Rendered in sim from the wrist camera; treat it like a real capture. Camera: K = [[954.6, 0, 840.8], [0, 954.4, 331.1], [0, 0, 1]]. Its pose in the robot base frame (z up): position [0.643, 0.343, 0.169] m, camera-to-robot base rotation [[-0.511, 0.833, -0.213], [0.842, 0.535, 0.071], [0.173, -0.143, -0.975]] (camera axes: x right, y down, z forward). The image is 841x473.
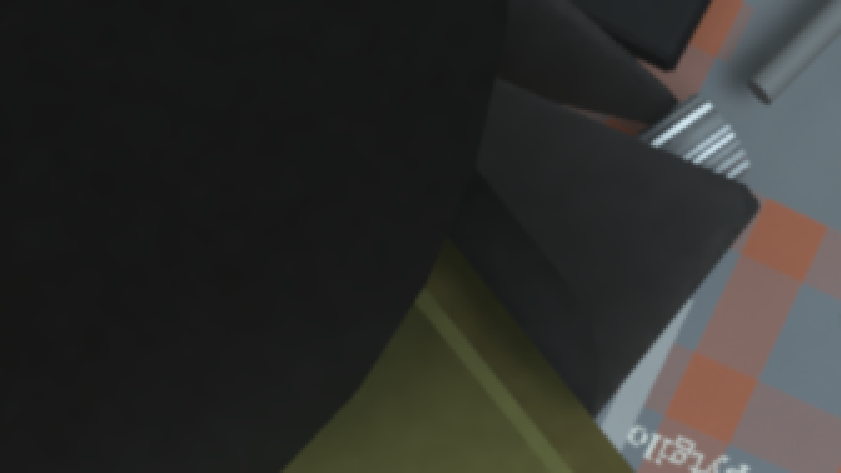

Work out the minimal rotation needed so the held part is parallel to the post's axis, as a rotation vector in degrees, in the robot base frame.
[0, -2, 9]
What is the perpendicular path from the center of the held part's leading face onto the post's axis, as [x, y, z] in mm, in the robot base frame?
[0.0, 0.0, 1.4]
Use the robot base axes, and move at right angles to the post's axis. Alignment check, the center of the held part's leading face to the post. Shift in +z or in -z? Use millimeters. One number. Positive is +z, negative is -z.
1
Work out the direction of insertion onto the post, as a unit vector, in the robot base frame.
[-0.98, 0.18, 0.00]
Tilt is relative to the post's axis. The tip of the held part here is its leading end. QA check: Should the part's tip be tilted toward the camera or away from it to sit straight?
The tip should be tilted 4° away from the camera.
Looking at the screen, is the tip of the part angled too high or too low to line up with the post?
Too low
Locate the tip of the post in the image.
(758,92)
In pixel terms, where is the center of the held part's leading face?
(721,133)
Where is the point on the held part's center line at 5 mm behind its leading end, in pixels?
(697,150)
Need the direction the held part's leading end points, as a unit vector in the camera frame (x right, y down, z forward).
[0.77, -0.61, 0.19]
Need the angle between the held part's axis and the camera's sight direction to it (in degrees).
78°
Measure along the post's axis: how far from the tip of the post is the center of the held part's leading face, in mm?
9 mm
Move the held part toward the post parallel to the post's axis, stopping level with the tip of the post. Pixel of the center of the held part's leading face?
(758,96)
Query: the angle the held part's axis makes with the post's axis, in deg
9°
